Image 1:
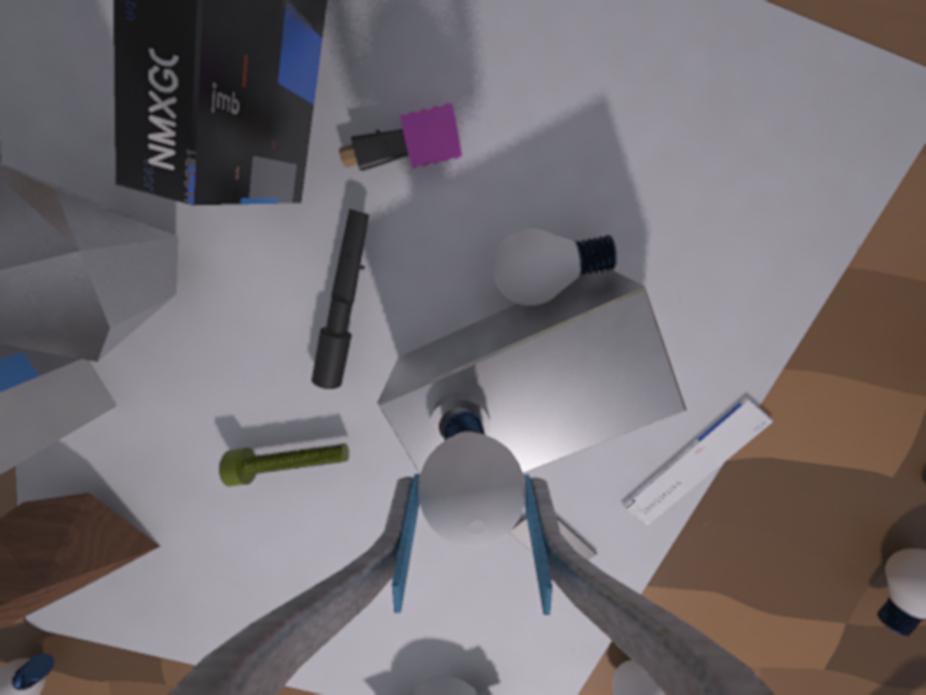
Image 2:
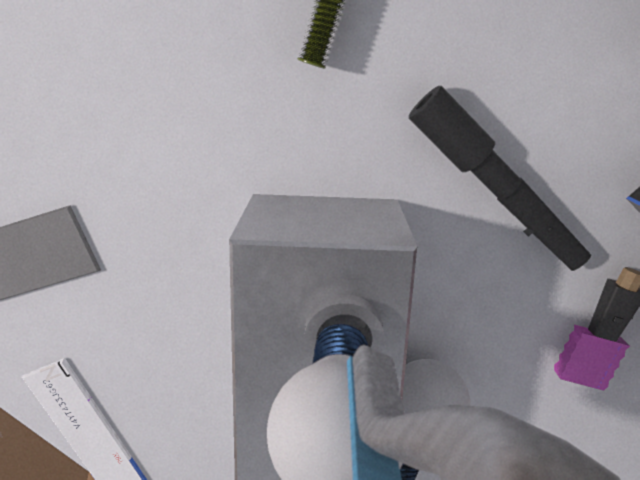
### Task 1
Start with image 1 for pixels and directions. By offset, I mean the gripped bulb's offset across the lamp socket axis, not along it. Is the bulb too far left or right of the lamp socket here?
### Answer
right

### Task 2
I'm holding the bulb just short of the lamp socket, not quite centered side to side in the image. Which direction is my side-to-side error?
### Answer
Rightward.

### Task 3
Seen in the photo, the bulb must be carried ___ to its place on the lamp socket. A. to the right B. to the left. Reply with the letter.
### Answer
B

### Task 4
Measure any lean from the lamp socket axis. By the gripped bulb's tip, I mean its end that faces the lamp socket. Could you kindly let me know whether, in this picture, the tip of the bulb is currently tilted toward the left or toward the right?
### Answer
The tip is tilted toward the left.

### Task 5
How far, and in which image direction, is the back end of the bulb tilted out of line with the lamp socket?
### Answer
5° to the right
